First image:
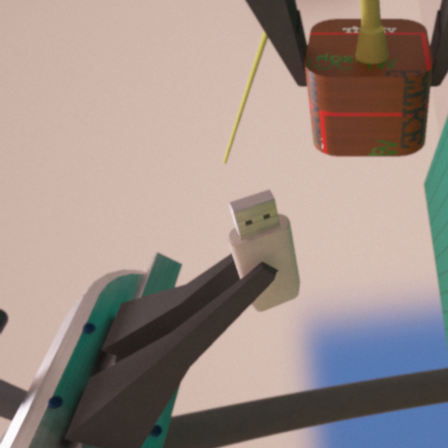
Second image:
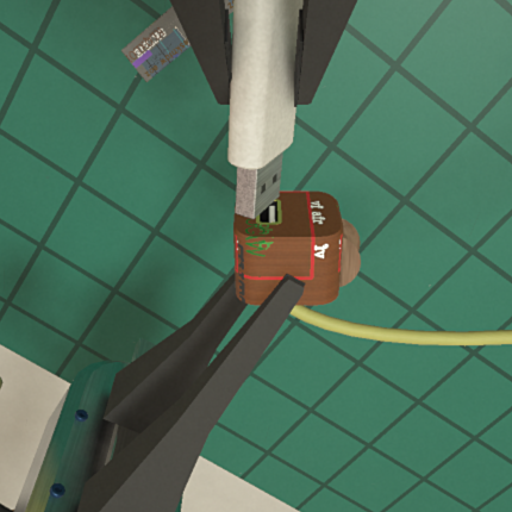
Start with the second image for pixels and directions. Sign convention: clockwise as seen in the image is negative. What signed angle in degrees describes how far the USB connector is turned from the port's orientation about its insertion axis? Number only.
-27

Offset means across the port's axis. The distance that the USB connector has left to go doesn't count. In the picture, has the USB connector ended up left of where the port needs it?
Yes

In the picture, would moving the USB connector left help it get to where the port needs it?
No

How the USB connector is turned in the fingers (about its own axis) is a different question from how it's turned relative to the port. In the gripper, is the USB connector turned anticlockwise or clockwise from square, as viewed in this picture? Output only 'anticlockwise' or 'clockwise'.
clockwise

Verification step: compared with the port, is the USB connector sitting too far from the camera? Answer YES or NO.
NO

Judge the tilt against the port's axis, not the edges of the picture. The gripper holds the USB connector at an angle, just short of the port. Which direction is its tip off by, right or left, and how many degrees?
Left, 4 degrees

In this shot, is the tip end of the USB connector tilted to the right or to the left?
It's tilted to the left.

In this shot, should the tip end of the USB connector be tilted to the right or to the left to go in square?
It should be tilted to the right.
